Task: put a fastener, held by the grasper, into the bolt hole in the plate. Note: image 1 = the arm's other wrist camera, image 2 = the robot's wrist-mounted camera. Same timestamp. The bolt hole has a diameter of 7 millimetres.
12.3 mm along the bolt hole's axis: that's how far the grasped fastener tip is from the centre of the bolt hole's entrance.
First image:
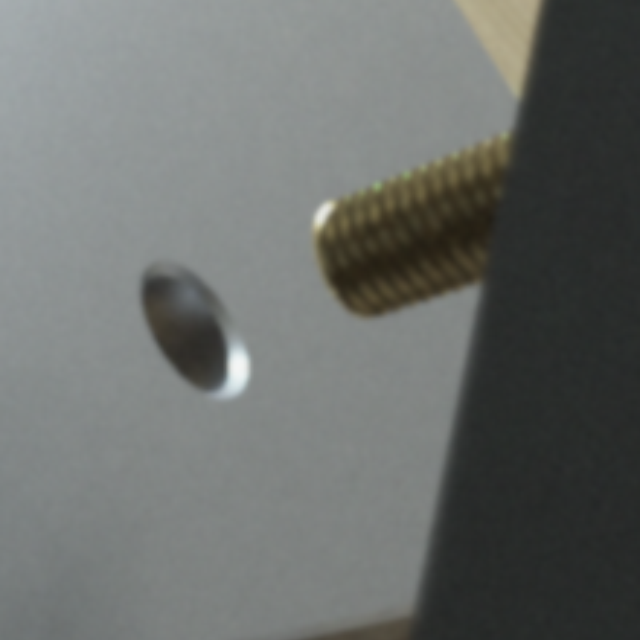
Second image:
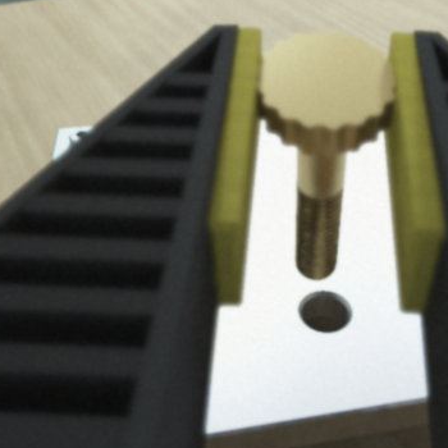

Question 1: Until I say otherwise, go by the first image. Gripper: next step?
Tilt the fastener's back end 12.2° up in the image and 9.1° farther from the camera, pivoting on its tip. Move the fastener 2.0 mm up in the image and 3.6 mm farther from the camera. Then slide it straight in.
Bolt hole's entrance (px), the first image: [193, 327]
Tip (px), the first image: [348, 261]
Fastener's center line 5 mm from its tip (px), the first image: [426, 232]
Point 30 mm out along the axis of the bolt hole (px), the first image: [604, 15]
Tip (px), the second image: [315, 262]
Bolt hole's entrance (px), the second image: [325, 310]
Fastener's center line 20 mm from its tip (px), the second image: [321, 163]
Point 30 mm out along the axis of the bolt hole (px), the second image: [337, 133]
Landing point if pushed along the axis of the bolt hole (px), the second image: [311, 330]
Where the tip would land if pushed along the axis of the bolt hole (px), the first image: [186, 381]
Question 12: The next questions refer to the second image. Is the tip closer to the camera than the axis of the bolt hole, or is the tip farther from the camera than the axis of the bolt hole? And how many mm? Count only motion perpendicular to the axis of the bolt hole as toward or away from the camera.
3.7 mm closer
